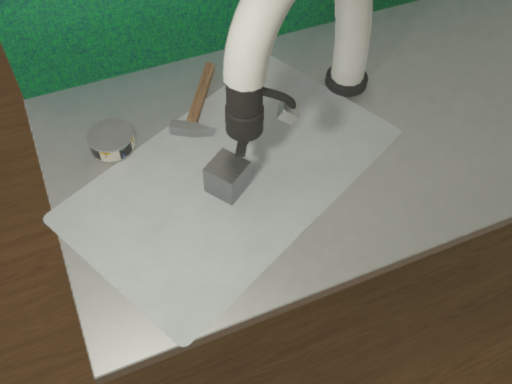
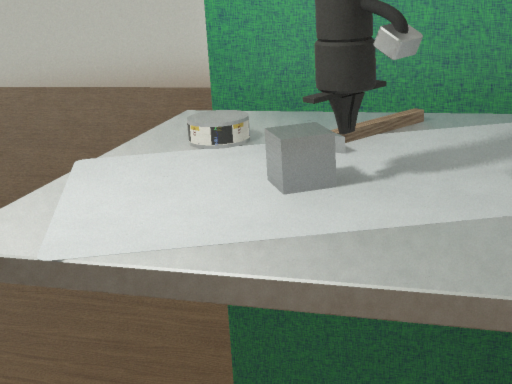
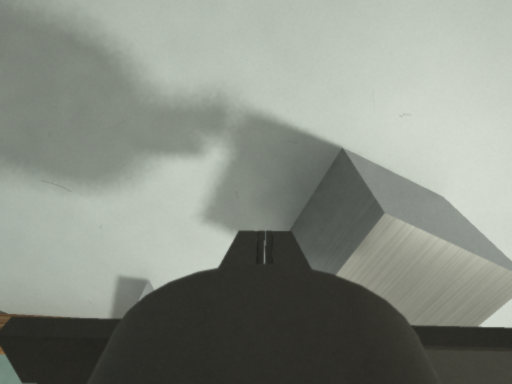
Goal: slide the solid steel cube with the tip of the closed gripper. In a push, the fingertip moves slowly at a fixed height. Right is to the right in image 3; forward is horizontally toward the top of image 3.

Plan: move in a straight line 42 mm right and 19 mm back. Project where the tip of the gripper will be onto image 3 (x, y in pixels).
(373, 279)

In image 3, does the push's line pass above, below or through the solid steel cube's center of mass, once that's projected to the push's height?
Through it

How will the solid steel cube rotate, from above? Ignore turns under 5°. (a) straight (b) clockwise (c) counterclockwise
a
